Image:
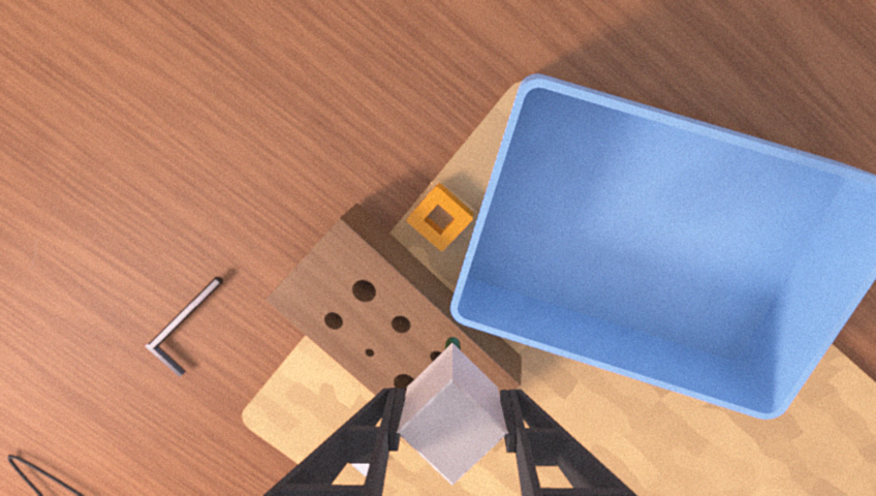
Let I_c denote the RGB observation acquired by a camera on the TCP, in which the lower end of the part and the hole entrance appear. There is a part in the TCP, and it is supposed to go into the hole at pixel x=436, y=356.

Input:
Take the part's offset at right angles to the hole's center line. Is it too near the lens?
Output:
Yes

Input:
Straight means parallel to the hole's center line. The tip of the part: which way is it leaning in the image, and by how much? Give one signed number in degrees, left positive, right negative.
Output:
4°

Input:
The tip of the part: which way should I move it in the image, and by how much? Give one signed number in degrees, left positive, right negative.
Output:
-4°

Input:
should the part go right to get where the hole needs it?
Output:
no

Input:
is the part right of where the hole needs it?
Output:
yes

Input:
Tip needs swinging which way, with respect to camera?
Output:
Toward the camera.

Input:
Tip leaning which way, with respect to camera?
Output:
Away from the camera.
